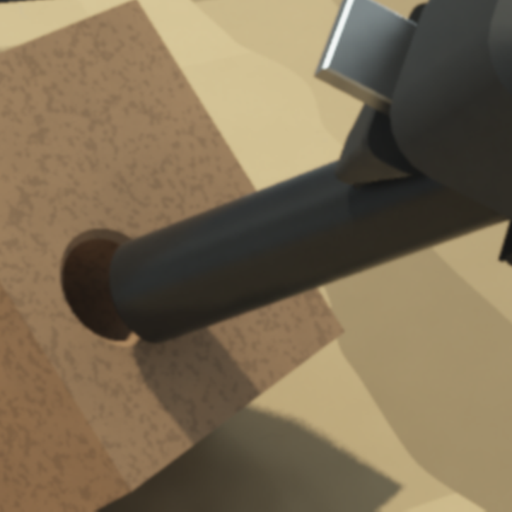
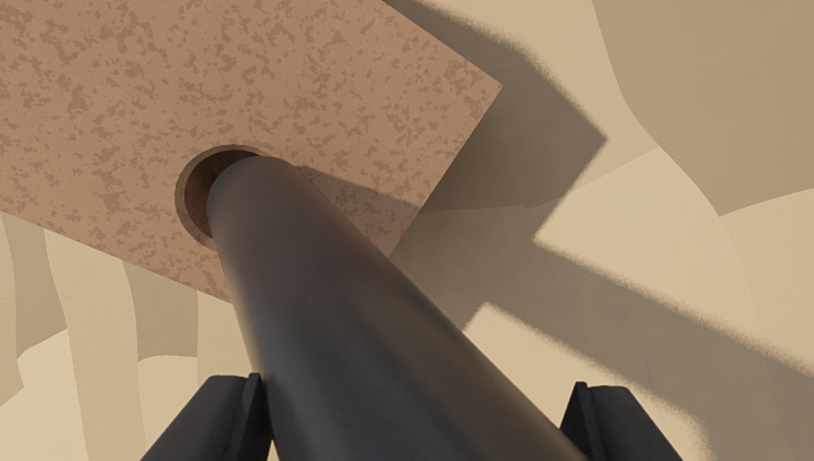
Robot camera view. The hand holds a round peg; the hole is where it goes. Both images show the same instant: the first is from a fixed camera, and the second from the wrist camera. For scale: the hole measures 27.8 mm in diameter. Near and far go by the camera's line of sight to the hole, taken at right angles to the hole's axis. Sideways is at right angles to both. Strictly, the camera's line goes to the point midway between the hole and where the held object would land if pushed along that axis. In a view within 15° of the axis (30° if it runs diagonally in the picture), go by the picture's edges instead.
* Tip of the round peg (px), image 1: (140, 293)
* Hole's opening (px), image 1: (114, 286)
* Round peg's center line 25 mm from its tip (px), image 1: (218, 264)
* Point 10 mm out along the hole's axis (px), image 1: (137, 271)
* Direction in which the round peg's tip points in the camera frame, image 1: [-0.86, 0.33, 0.40]
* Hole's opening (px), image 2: (238, 202)
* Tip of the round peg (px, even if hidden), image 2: (261, 205)
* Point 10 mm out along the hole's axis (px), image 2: (234, 217)
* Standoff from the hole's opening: 0.0030 m
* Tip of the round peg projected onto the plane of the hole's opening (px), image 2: (261, 201)
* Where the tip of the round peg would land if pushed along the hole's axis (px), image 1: (133, 298)

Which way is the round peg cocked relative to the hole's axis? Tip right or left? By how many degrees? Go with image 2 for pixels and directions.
12 degrees left

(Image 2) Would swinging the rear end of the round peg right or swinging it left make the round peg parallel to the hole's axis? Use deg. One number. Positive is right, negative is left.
-12

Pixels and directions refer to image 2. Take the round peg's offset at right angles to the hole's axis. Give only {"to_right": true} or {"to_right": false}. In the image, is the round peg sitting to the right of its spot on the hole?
{"to_right": true}

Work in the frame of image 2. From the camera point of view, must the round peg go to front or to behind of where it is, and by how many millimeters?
To behind, 1.9 mm

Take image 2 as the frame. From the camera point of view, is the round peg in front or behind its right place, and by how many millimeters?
In front, 1.9 mm

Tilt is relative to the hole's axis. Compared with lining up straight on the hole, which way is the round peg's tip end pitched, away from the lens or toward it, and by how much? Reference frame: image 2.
Away from the lens, 8°

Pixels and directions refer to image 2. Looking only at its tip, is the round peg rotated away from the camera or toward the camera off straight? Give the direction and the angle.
Away from the camera, 8°

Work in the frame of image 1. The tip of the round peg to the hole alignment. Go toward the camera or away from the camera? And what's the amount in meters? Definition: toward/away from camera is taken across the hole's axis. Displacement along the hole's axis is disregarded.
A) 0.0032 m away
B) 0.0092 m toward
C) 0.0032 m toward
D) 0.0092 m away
C

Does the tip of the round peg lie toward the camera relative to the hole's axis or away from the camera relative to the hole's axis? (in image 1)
Away

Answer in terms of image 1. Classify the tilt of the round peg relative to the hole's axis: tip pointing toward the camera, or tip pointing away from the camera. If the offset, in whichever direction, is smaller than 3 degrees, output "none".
Toward
